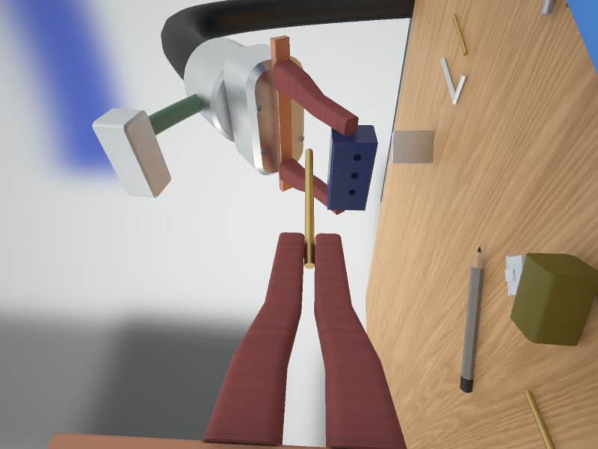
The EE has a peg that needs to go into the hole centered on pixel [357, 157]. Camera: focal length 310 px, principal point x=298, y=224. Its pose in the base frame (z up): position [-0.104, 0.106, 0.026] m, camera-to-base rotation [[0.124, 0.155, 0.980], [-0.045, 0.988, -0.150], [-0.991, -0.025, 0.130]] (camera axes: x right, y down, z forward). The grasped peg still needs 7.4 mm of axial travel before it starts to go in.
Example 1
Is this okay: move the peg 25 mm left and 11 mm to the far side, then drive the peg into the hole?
Not yet. That move goes the wrong way. Swing the peg's back end 5° to the near side, pivoting on its tip. Shift the peg 25 mm right and 11 mm to the far side. Then push it straight in.
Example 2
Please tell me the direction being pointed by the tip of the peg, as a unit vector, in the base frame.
[0.52, -0.85, 0.08]
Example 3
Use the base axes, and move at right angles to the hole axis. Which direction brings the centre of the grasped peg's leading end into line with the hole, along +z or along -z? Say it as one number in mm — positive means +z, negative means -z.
-26
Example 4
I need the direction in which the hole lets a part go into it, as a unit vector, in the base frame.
[0.59, -0.80, 0.06]
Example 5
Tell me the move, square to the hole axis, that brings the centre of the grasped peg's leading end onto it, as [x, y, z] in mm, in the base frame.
[8.6, 4.3, -25.8]
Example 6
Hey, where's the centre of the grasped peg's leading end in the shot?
x=309, y=151
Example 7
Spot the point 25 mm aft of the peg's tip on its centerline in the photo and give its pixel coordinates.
x=309, y=184
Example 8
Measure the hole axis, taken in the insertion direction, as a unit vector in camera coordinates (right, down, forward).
[0.05, -0.70, 0.71]
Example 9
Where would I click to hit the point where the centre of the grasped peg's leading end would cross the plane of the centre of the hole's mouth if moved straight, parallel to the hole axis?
x=309, y=144
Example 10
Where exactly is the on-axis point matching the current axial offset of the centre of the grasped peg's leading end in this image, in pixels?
x=358, y=165
